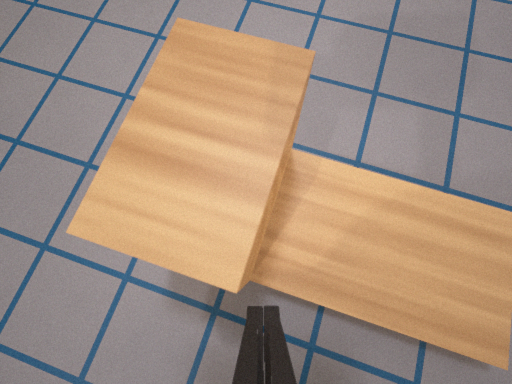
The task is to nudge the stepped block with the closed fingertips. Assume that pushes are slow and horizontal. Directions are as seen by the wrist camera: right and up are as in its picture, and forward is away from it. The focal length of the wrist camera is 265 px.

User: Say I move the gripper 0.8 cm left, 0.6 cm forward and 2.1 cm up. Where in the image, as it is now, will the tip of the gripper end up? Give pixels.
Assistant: (241, 254)

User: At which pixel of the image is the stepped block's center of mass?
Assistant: (276, 202)

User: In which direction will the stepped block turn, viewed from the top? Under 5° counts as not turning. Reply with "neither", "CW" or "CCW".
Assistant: CW

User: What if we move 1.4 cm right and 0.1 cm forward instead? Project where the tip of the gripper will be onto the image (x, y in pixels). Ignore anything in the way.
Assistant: (300, 313)
